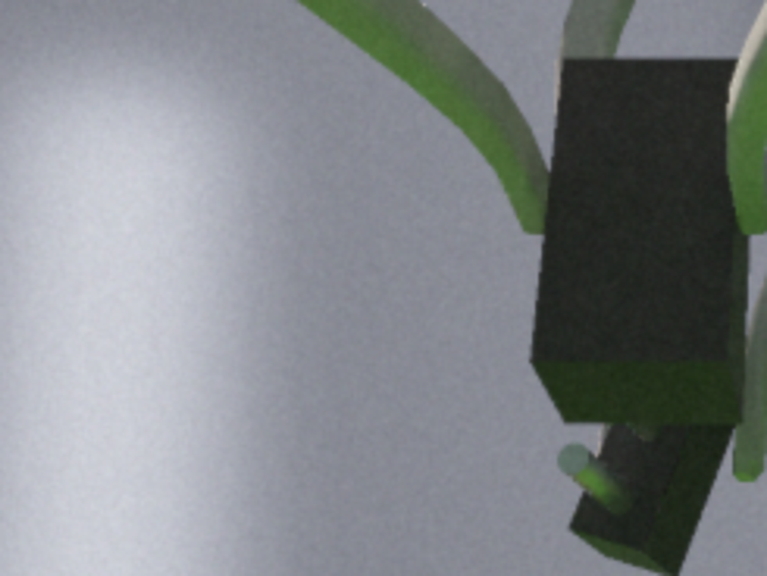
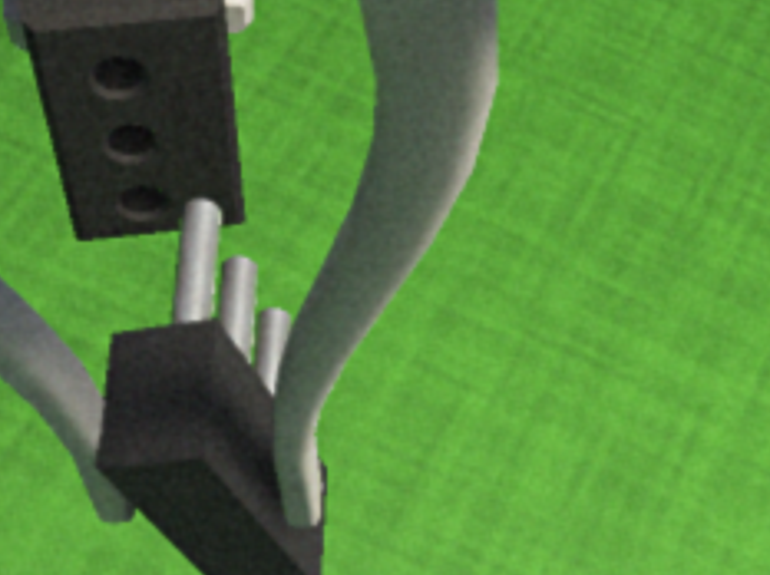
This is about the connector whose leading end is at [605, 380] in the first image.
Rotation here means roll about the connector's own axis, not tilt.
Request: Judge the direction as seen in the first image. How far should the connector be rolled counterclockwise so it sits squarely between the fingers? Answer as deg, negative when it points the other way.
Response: 16
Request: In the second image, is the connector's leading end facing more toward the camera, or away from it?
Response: Away
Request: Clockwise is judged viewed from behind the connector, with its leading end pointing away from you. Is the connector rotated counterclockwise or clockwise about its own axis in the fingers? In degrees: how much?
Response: Counterclockwise, 16°
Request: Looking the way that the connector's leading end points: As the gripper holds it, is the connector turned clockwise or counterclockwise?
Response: Counterclockwise
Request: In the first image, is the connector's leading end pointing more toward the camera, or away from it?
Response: Toward
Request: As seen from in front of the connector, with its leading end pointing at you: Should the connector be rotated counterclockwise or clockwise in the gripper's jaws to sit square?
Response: Counterclockwise
